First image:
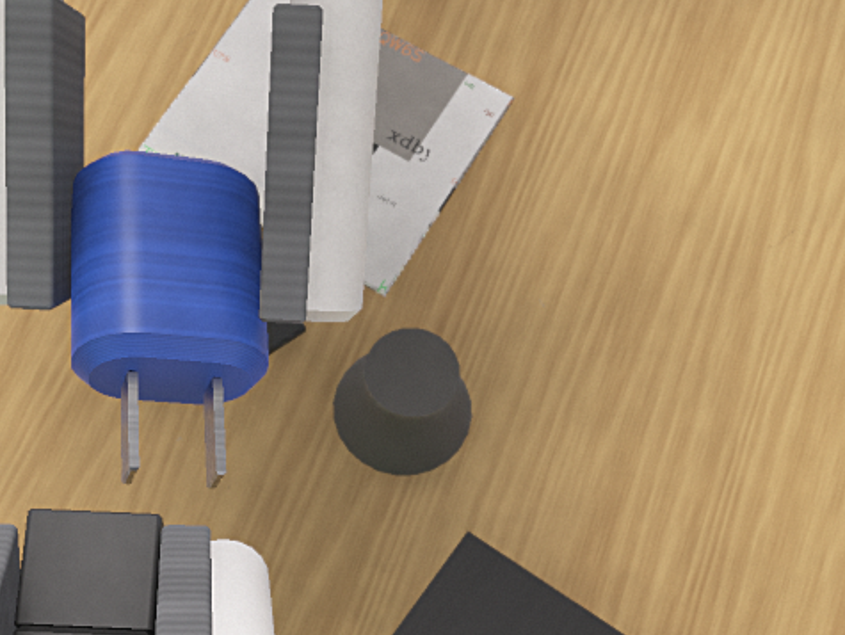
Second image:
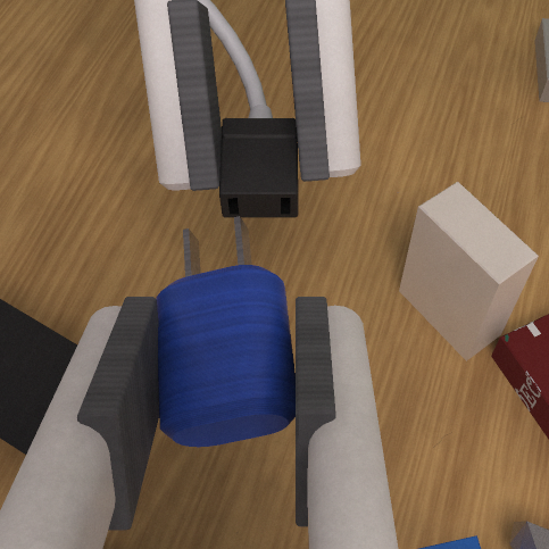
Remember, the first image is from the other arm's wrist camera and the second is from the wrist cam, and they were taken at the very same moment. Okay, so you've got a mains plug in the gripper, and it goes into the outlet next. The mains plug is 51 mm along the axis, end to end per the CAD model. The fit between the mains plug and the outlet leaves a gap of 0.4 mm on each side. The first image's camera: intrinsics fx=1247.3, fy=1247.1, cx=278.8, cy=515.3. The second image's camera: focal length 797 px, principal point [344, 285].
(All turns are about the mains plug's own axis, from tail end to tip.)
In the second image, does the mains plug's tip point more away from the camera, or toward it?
Away
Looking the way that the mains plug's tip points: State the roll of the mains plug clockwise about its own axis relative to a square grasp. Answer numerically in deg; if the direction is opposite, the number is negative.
-16
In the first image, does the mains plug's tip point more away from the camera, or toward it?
Toward
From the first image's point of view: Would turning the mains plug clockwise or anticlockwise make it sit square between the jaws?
Anticlockwise
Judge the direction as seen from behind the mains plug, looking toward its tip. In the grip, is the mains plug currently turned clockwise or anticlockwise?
Anticlockwise
